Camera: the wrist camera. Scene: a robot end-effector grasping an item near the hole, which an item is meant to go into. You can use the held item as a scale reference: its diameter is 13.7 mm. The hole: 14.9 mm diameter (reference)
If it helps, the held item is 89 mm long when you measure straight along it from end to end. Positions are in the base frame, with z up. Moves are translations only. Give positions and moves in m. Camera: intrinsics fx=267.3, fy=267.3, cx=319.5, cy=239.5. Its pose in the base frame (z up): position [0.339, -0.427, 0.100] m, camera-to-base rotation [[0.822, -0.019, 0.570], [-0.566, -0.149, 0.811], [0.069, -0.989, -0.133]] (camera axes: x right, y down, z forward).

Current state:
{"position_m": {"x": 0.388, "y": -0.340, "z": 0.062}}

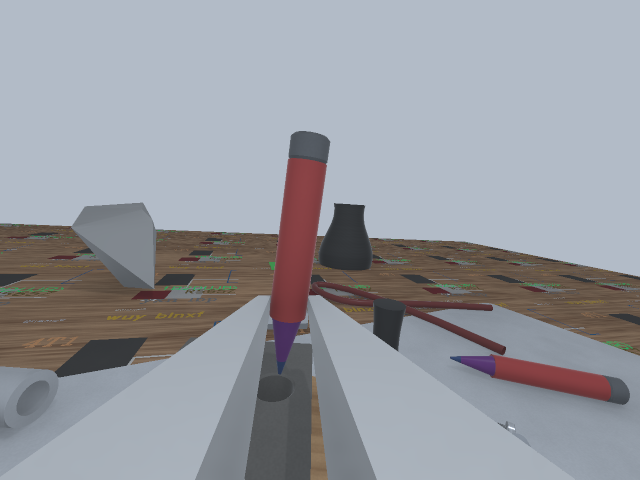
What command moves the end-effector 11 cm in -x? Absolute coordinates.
{"x": 0.278, "y": -0.340, "z": 0.062}
